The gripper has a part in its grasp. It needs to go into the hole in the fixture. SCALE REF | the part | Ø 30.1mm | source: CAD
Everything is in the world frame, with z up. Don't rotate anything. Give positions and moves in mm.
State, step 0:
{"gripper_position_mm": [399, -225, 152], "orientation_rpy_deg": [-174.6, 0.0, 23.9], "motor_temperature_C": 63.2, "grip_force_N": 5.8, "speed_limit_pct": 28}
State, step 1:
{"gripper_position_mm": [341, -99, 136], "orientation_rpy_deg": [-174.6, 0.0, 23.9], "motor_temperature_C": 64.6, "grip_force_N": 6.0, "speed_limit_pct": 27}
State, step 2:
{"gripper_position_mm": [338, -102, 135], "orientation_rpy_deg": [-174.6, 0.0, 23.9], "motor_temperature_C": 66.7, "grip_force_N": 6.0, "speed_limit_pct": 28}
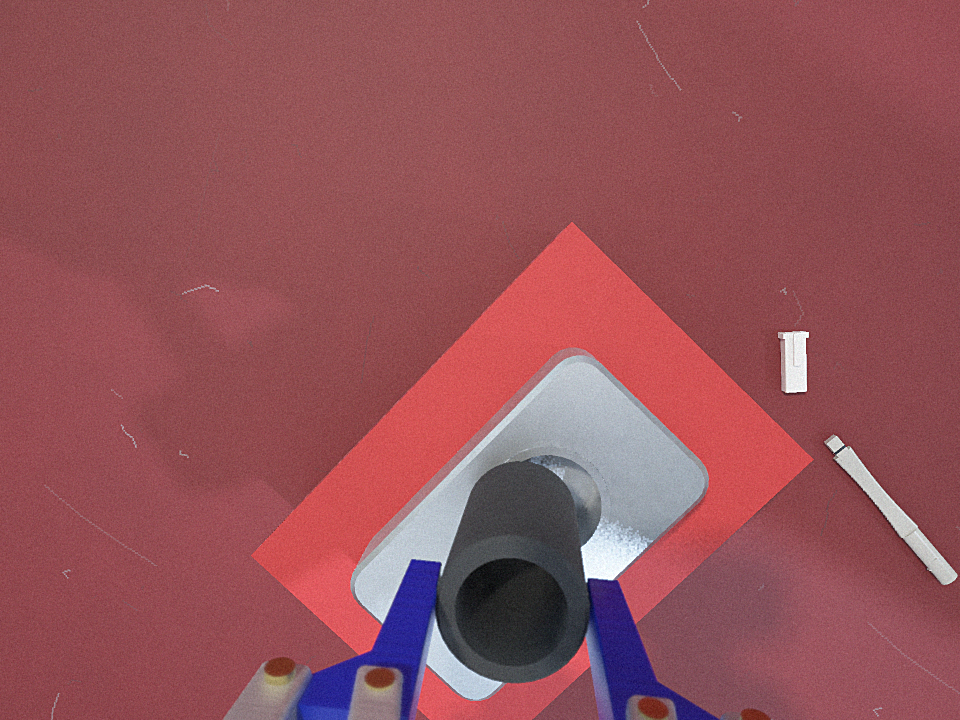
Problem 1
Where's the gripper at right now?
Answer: [338, -102, 135]

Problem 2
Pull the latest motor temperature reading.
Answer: 66.7 C

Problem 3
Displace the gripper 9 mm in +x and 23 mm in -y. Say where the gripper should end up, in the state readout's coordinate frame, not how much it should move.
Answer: [347, -125, 135]

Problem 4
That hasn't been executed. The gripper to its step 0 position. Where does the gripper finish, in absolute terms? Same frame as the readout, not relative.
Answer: [399, -225, 152]
